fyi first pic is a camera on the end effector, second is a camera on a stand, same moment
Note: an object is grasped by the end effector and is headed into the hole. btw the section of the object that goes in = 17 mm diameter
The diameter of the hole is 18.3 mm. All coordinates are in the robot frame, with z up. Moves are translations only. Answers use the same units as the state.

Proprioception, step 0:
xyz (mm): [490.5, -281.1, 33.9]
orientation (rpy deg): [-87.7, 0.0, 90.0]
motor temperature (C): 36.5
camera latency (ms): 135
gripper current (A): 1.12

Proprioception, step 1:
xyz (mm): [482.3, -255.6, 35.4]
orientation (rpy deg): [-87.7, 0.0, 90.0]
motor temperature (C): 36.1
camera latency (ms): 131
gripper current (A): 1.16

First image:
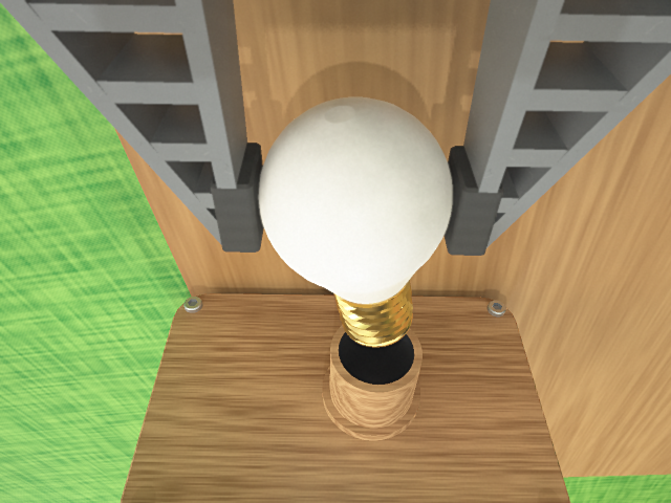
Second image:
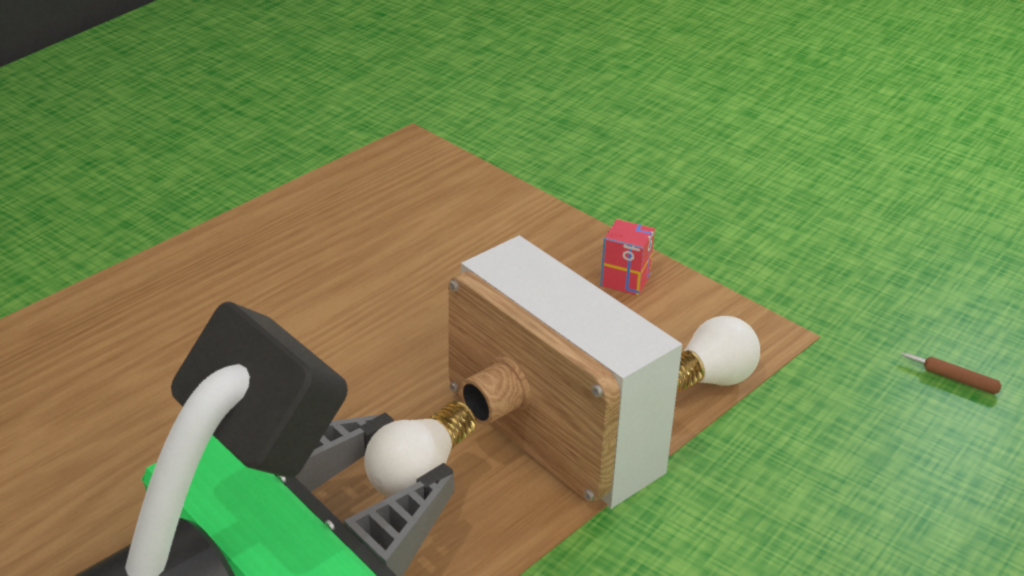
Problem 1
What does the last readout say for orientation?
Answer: [-87.7, 0.0, 90.0]
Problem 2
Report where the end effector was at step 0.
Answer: [490.5, -281.1, 33.9]
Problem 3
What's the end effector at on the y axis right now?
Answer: -255.6 mm
